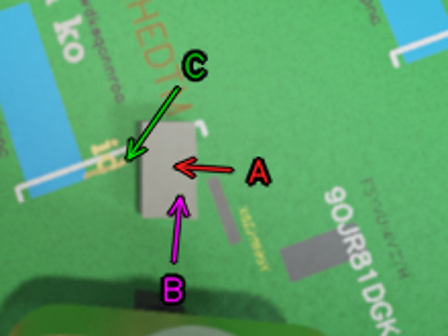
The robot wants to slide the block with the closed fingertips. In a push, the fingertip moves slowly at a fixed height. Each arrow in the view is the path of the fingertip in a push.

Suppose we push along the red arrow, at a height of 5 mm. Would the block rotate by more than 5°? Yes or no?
No
